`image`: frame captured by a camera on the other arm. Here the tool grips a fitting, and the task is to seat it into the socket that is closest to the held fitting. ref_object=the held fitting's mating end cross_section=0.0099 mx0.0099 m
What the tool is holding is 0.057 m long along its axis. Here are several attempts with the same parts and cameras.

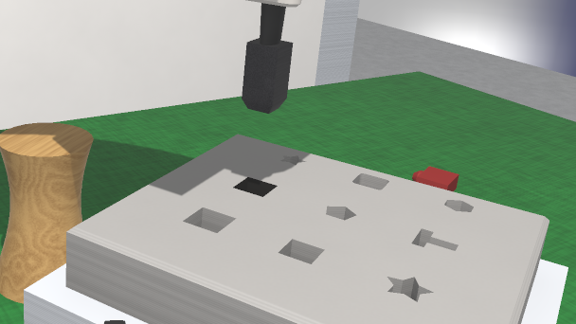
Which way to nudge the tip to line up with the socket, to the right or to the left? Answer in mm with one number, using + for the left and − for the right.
0.0
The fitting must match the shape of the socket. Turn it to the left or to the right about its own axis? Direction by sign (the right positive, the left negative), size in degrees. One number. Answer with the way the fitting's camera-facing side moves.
0.0
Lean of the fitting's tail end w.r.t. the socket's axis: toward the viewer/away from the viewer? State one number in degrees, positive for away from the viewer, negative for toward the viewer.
0.0
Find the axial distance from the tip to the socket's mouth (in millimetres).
25.2

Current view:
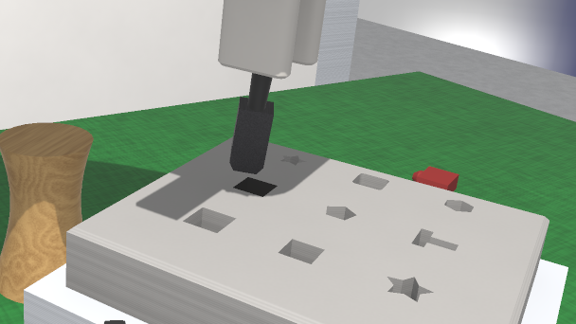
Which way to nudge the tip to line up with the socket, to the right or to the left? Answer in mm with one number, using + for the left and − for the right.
-3.6
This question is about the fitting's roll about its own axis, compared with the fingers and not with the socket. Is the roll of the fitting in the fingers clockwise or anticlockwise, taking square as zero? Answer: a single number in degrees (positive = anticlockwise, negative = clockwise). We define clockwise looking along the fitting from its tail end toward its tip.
26.6
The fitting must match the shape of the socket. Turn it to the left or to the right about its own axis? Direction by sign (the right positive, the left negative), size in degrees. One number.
-26.5
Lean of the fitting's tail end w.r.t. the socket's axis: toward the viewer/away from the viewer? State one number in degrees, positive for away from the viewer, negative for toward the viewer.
-3.2
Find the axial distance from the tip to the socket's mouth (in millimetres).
8.1

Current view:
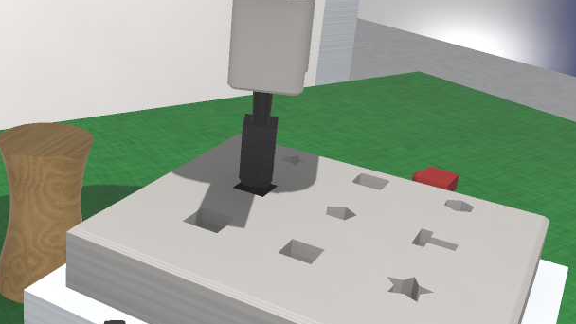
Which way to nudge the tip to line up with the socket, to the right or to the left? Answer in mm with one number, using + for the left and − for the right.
0.0
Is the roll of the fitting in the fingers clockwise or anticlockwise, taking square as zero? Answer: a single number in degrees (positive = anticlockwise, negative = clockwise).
3.3
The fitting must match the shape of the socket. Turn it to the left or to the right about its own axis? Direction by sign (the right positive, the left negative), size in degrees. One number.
-22.6
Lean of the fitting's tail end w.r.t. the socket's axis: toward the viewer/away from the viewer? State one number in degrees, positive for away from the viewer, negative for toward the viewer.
-2.1
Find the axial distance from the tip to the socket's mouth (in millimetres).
1.6

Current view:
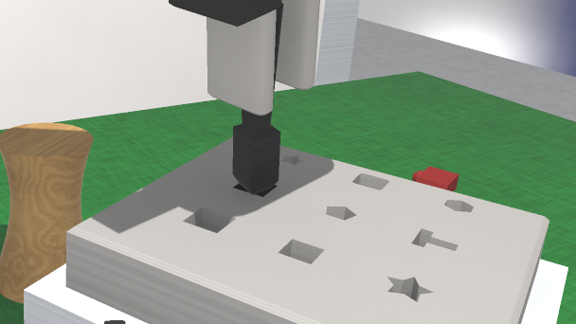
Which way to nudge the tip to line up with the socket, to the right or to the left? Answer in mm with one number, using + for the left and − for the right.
0.0
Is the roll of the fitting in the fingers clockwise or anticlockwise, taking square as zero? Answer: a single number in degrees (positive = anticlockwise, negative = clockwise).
-16.9
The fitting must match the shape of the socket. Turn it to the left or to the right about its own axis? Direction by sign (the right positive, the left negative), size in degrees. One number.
28.4
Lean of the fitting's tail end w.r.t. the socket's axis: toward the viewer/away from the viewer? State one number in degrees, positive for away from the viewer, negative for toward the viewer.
-10.9
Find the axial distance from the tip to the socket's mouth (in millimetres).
1.1
